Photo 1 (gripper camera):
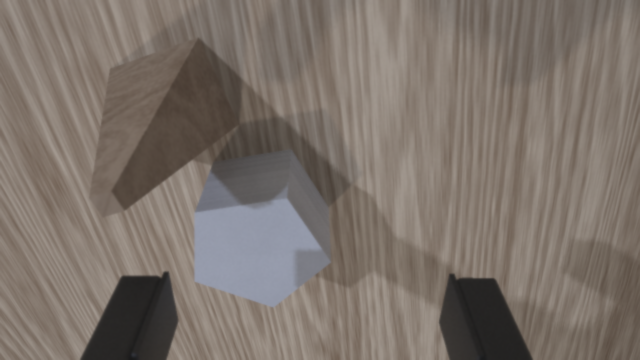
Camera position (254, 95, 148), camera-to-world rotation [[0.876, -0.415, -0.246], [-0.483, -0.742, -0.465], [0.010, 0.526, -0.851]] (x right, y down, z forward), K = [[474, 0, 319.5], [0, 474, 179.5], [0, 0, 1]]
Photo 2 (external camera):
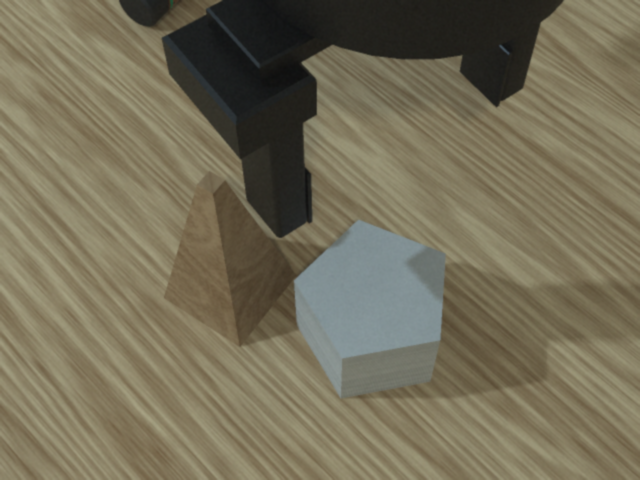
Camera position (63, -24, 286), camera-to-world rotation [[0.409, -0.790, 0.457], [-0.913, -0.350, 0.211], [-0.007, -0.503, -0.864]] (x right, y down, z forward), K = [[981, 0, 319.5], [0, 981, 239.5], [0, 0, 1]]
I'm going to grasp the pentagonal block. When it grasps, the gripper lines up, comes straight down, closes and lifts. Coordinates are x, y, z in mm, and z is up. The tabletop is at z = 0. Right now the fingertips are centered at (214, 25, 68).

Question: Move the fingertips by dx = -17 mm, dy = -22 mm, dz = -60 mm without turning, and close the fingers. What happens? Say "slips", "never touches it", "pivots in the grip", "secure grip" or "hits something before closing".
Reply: hits something before closing
